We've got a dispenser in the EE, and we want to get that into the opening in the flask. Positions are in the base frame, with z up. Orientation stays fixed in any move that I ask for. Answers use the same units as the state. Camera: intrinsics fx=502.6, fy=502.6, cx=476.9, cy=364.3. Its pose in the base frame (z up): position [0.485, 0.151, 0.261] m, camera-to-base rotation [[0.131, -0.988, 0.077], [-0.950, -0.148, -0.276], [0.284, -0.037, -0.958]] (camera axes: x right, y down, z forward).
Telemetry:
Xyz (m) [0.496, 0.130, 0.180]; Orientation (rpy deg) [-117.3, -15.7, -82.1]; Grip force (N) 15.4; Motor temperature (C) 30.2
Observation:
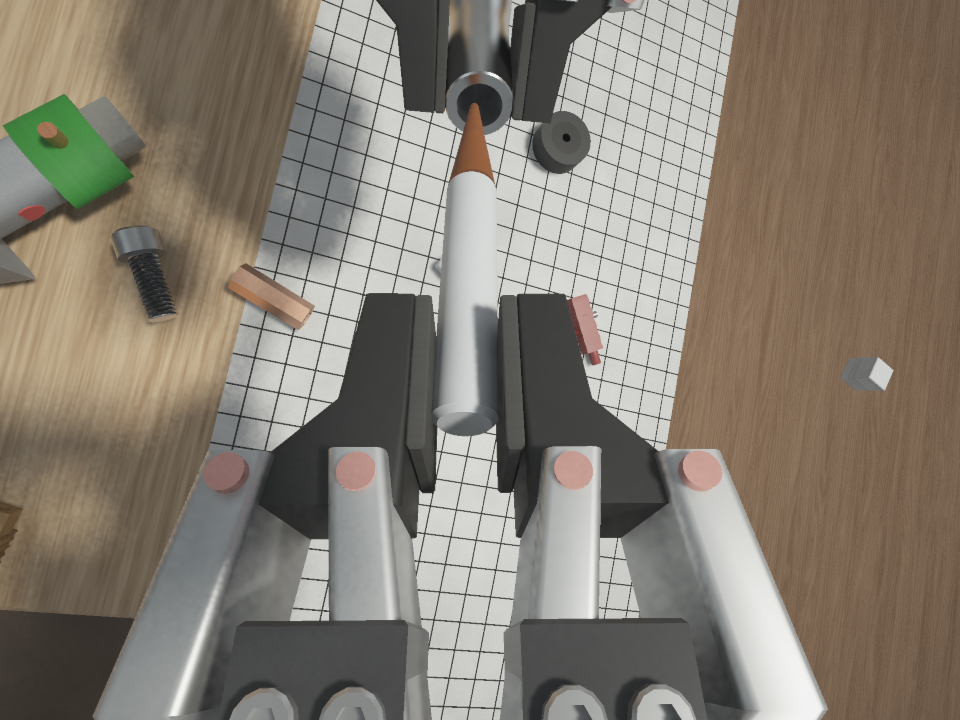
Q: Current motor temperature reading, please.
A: 30.2 C

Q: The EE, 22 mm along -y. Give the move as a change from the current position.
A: [0.000, -0.022, 0.000]

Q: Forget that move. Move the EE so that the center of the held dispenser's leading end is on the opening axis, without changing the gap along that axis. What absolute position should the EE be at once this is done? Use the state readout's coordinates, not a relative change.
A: [0.495, 0.128, 0.179]
